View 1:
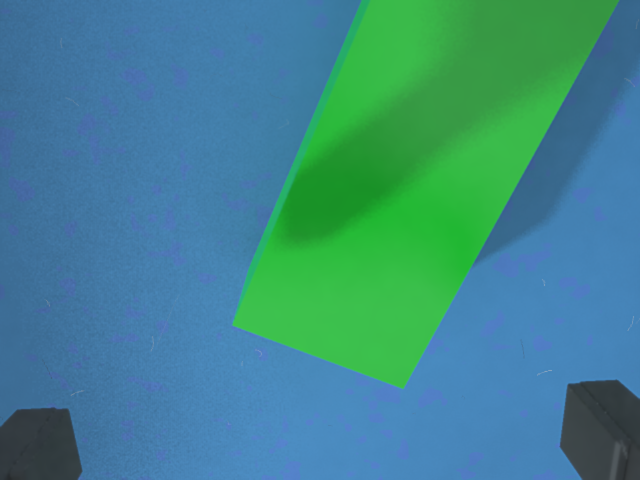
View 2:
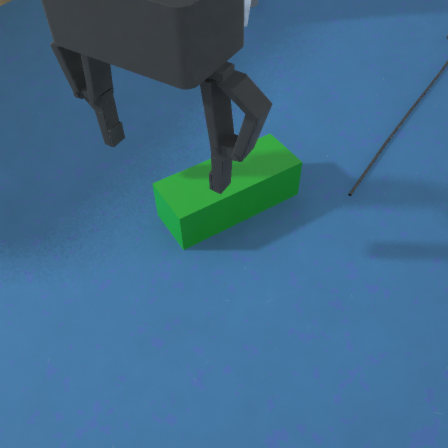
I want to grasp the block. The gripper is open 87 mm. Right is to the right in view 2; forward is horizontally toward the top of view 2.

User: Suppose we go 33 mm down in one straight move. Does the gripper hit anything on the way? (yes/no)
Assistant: no
